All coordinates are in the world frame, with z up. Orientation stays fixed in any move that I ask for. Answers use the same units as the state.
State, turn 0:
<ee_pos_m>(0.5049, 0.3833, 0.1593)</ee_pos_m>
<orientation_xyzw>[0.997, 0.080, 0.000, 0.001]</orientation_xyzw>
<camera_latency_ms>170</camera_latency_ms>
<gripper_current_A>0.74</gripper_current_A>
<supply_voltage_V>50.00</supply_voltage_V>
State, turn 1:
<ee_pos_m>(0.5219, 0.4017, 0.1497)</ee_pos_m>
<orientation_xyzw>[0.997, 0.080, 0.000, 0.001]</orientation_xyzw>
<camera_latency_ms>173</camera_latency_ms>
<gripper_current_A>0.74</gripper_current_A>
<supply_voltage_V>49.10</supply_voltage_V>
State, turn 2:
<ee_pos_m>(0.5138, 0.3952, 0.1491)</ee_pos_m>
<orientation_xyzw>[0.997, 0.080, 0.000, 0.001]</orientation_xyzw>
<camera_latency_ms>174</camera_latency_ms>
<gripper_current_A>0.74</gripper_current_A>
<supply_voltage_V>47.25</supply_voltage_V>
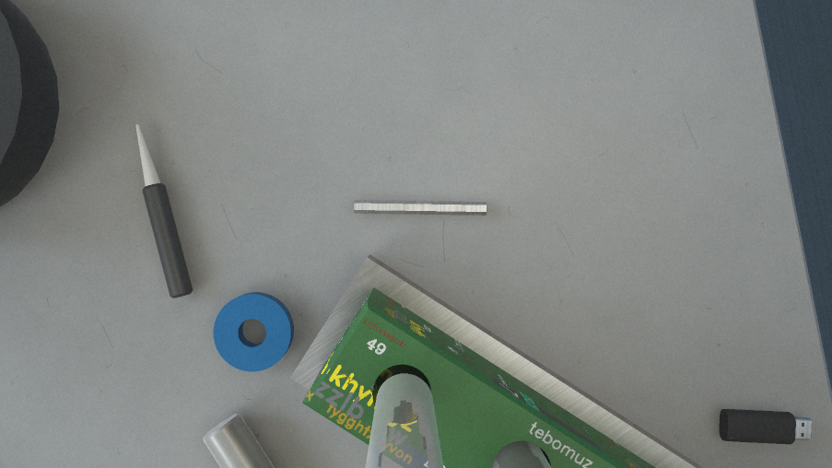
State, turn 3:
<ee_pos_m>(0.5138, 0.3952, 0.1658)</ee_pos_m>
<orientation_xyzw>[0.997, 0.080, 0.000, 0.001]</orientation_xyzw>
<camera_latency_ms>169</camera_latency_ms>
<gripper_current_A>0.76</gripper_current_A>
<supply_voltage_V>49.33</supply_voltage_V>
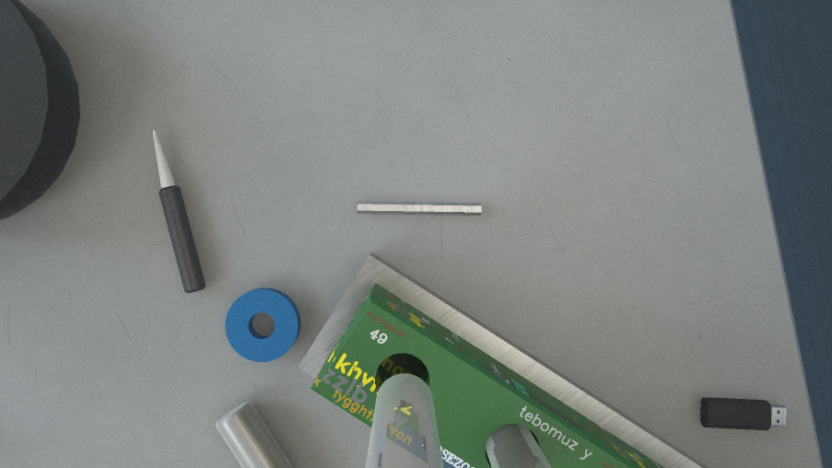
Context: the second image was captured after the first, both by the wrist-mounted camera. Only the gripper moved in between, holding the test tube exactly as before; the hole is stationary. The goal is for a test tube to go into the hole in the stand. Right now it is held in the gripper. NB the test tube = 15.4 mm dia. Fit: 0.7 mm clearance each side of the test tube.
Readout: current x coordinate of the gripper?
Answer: 0.5138 m
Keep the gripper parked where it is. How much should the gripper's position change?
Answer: (0.0000, 0.0000, 0.0000)
